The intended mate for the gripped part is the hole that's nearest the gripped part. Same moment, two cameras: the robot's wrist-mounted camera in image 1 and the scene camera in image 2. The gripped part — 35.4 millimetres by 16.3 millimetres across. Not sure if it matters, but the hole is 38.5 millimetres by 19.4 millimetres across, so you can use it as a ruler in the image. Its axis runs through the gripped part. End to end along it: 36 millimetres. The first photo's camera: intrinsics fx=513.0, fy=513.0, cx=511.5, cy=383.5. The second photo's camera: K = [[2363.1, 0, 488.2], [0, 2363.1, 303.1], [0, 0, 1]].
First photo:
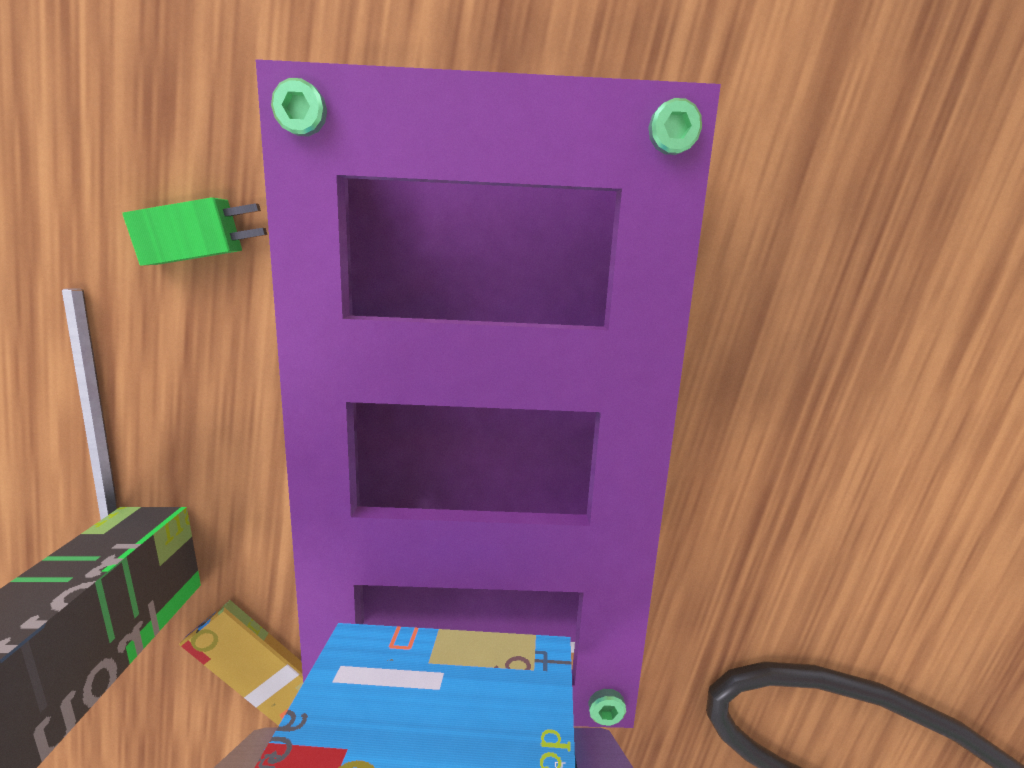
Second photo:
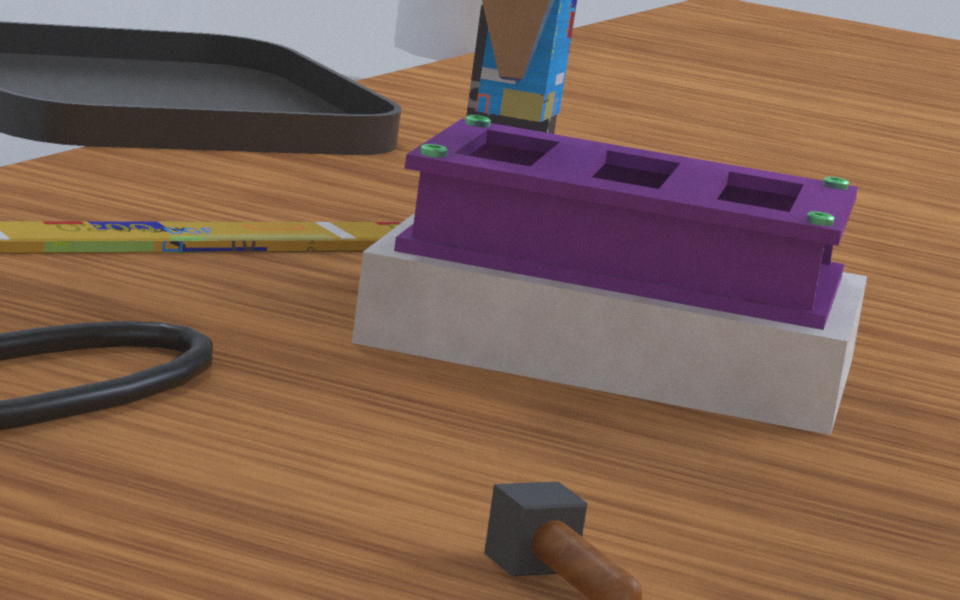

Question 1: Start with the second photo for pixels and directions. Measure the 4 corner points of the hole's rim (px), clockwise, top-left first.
[453, 153], [487, 129], [559, 142], [530, 166]

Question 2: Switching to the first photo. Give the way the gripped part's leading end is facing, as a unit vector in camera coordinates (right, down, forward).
[0.08, -0.26, 0.96]

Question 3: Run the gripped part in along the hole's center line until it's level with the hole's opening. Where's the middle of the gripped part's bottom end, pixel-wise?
[459, 631]

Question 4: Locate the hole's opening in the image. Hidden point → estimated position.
[467, 636]

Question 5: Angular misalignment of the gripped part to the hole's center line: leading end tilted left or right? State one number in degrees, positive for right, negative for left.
+5

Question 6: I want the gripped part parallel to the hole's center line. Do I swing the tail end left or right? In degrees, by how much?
Right, 5 degrees

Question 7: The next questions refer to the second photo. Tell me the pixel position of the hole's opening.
[508, 147]

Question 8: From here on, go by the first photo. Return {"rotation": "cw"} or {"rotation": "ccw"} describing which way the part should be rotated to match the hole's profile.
{"rotation": "cw"}

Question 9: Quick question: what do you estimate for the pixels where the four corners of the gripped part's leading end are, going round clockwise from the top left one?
[338, 622], [570, 636], [567, 724], [347, 707]

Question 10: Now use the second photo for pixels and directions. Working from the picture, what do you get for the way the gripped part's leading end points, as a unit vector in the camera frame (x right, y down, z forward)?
[-0.15, 0.97, 0.17]

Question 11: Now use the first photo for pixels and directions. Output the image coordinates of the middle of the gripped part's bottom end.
[453, 673]

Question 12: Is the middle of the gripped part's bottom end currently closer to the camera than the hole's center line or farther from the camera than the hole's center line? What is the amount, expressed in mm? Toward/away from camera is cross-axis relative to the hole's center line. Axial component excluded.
Closer, 1 mm

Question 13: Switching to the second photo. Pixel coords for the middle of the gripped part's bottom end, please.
[518, 112]

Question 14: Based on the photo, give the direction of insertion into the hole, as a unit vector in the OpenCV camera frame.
[-0.13, 0.96, 0.25]

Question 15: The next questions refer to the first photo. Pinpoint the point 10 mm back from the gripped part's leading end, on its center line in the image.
[439, 732]

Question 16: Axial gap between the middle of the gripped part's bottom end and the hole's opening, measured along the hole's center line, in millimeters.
9 mm

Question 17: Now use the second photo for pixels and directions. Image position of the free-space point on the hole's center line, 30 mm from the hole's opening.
[524, 30]

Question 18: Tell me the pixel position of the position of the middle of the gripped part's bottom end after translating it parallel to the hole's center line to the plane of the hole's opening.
[513, 147]

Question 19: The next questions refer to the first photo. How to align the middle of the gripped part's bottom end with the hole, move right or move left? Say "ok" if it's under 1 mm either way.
Right

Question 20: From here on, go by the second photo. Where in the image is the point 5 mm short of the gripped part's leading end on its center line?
[521, 92]
